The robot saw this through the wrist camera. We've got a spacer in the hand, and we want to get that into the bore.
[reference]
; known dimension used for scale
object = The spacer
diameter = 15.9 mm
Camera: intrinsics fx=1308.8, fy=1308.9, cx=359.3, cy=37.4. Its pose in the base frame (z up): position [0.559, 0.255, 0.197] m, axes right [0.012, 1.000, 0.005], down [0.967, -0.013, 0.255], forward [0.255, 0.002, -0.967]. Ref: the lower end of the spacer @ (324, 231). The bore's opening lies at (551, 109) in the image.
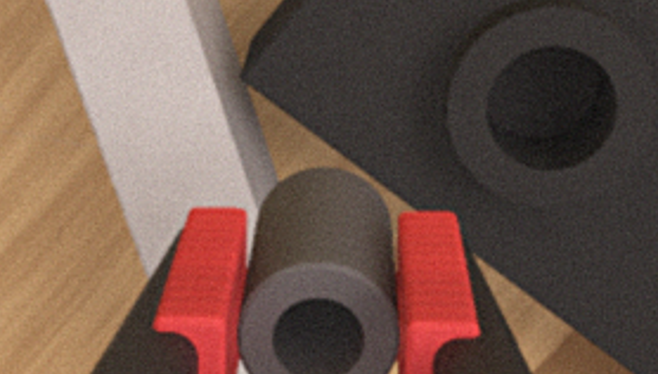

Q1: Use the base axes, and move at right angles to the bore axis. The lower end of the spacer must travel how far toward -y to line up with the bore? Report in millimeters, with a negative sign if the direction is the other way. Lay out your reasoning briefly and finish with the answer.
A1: Move to the right ≈ 30.9 mm, along [-0.19, 0.98, 0.00]
Move away from the viewer ≈ 0.2 mm, along [0.98, 0.19, 0.00]
y: 30.9 × 0.98 + 0.2 × 0.19 = 30.3 mm
Answer: -30.3
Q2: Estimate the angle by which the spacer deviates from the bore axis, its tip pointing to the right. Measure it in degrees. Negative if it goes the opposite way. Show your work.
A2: Tip at (324, 231)
20 mm back along its center line: (319, 309)
If it were straight, that would be at (319, 309)
The difference has a component of 0.0 px to the left
At about 9.79 px/mm, that's 0.0 / 9.79 = 0.0 mm
Its back end leans asin(0.0 / 20) = 0° that way
Answer: 0
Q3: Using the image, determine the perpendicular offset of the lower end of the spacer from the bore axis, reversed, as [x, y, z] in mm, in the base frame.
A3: [-5.6, 30.4, 0.0]
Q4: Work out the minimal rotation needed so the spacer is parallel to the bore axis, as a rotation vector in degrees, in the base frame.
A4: [0, 0, 0]
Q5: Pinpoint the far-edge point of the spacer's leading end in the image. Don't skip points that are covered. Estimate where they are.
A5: (337, 292)
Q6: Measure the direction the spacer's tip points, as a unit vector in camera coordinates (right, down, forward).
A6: [-0.01, -0.26, 0.97]
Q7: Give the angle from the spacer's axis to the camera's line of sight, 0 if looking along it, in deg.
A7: 23°
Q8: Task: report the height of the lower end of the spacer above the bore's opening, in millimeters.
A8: 27.4 mm
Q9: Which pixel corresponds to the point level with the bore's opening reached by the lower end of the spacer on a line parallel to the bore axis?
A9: (328, 151)
